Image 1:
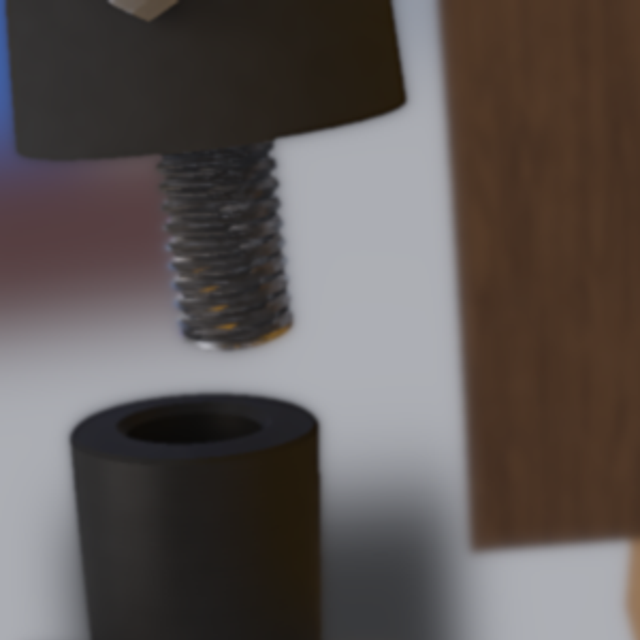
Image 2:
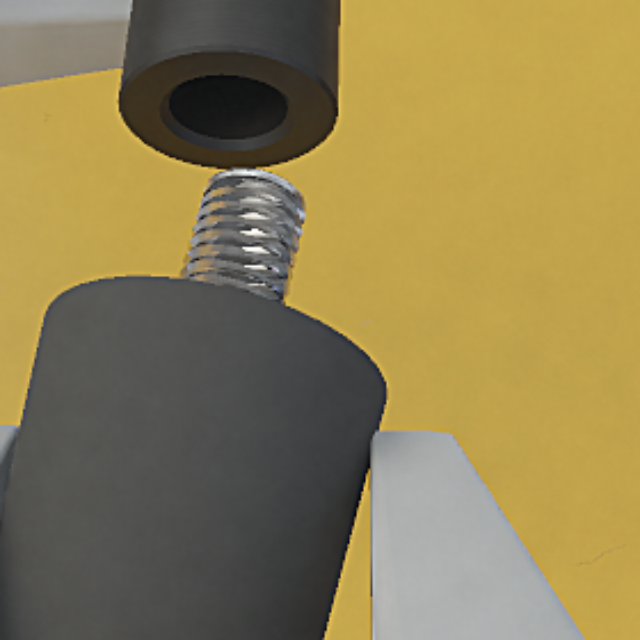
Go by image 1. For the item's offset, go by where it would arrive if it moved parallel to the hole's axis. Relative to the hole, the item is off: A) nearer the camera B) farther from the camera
B

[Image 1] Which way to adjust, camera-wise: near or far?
Near.

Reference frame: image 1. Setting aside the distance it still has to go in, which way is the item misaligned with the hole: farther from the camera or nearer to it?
Farther

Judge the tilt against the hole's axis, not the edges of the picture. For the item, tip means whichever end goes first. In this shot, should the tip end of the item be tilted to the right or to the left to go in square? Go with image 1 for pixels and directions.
It should be tilted to the left.

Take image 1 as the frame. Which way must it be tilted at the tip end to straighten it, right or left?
left

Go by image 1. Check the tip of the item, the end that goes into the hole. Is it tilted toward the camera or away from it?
Away from it

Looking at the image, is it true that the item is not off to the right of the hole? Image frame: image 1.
No

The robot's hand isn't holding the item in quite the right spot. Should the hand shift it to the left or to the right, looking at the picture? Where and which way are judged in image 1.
It should shift it to the left.

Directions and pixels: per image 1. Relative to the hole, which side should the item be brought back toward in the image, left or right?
Left
